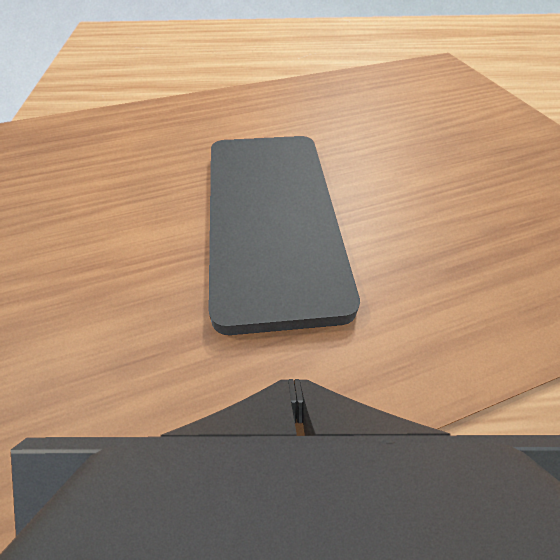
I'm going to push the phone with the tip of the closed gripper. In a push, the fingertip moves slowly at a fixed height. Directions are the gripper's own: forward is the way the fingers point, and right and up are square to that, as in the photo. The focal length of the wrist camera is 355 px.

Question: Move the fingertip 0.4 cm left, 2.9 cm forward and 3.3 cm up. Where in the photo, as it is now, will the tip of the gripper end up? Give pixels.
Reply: (281, 293)

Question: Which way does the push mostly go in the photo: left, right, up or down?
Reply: up

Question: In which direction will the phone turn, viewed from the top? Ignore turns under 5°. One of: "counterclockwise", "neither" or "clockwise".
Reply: neither
